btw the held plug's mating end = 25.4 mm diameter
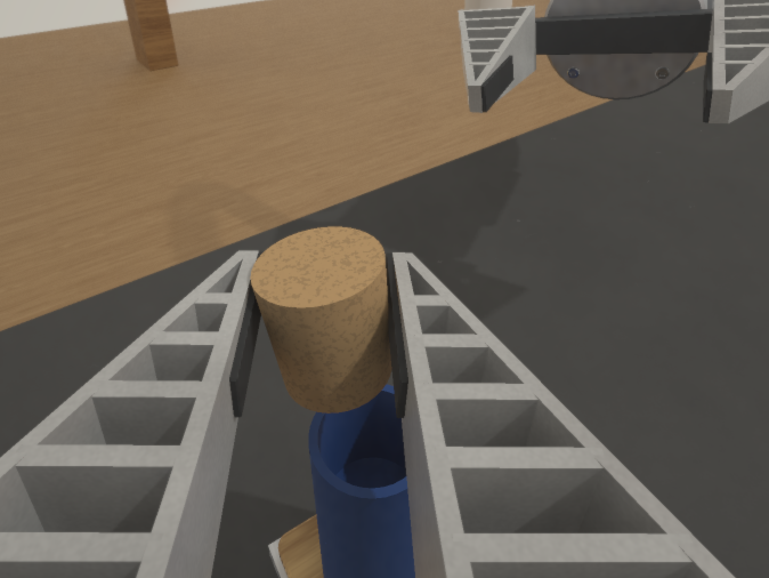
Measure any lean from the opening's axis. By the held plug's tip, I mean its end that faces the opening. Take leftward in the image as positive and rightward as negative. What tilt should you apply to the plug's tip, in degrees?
6°

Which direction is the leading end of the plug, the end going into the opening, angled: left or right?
right

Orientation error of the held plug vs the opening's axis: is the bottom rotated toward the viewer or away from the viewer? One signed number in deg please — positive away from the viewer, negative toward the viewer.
-3

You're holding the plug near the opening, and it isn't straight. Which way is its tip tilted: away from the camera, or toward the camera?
toward

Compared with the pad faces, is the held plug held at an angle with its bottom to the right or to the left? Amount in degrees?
right, 9°

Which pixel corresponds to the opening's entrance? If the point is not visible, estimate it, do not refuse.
(370, 434)

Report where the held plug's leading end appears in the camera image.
(338, 366)

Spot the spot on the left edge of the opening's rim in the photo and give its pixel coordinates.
(317, 437)

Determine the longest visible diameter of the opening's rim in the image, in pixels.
107 px

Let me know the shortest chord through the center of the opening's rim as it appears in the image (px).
98 px

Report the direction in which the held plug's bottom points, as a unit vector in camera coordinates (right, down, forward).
[0.14, 0.91, 0.39]

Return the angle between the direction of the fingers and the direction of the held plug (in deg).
95°

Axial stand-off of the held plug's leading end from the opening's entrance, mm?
23.3 mm

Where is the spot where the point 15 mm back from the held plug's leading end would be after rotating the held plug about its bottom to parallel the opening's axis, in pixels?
(334, 314)

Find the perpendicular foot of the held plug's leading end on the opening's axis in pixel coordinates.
(368, 363)

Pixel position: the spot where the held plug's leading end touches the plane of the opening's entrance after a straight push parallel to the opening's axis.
(343, 437)
